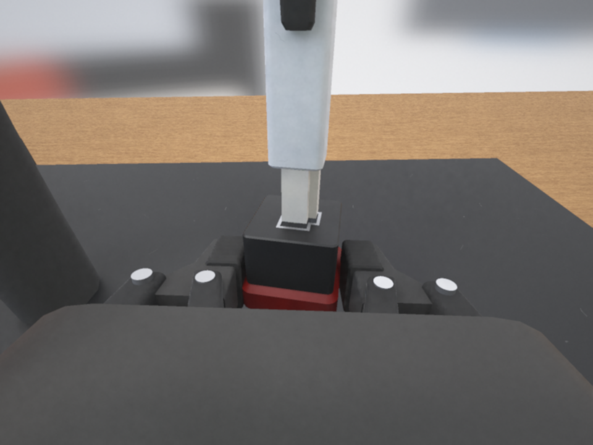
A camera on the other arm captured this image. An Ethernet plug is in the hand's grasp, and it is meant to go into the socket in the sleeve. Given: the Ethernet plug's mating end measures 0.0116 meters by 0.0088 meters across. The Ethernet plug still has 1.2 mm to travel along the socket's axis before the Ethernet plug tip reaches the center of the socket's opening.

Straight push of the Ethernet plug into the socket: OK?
Yes. It's lined up and straight, so guide it straight in.
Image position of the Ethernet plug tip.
(297, 212)
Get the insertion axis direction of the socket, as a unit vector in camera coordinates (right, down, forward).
[-0.02, 0.86, 0.51]
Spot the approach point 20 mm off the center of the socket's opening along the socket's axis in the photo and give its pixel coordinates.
(298, 146)
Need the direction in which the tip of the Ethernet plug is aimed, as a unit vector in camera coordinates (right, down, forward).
[-0.02, 0.86, 0.51]
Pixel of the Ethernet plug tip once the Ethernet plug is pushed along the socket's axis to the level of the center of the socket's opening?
(297, 216)
